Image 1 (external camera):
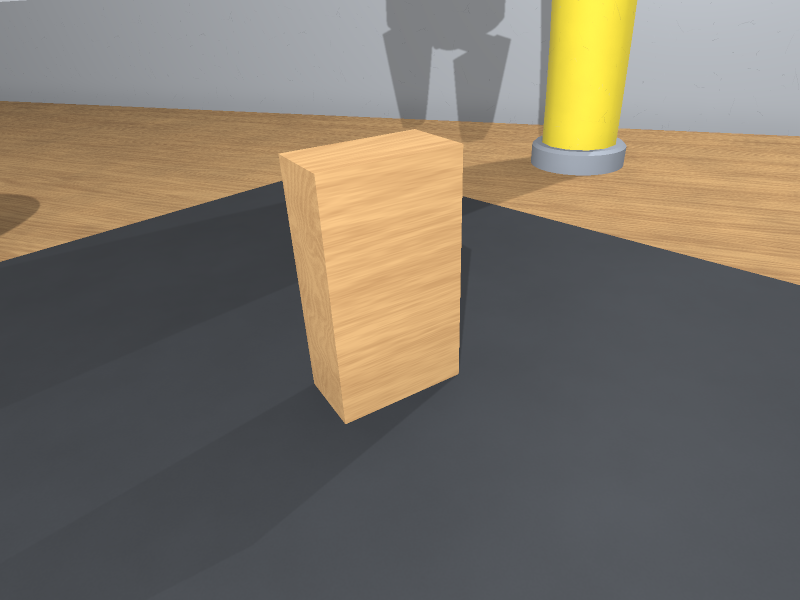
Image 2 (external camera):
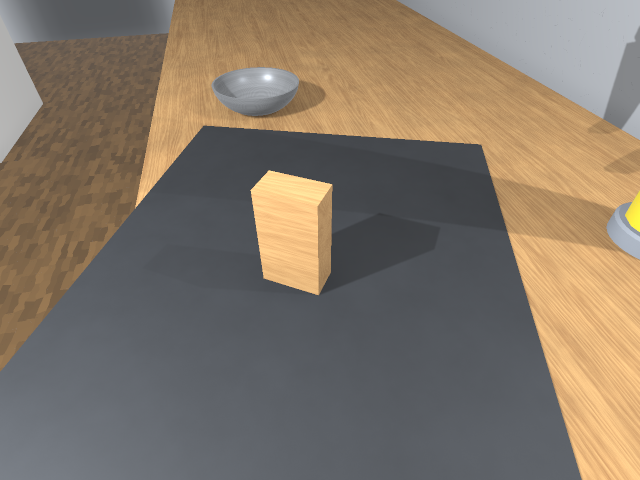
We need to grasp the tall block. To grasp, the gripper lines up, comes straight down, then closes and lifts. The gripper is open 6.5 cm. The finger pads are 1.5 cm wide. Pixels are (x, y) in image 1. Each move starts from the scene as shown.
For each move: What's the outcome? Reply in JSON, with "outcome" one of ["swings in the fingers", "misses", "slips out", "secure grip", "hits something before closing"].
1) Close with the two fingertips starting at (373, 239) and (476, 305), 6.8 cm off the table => {"outcome": "hits something before closing"}
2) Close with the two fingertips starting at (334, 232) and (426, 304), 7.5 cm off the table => {"outcome": "hits something before closing"}
